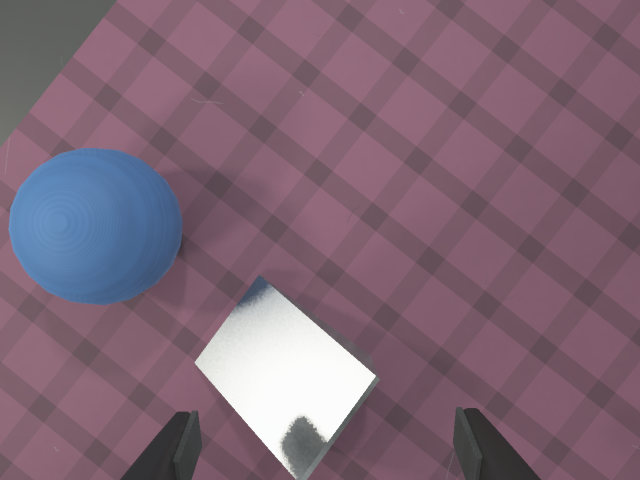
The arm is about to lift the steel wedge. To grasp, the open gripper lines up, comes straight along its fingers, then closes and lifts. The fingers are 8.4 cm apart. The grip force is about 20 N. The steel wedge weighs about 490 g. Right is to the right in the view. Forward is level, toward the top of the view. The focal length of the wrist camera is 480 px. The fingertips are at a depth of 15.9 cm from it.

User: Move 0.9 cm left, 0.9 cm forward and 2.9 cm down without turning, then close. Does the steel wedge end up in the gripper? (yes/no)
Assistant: no
